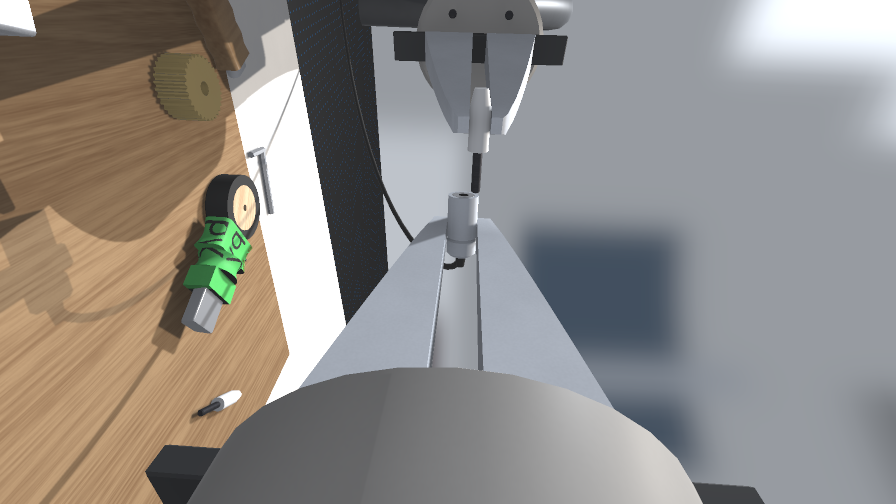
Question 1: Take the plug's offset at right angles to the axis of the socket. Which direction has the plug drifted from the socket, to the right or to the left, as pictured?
It has drifted to the right.
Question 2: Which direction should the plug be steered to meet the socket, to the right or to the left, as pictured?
It should be steered to the left.
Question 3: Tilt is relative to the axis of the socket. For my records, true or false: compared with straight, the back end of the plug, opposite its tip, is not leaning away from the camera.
True
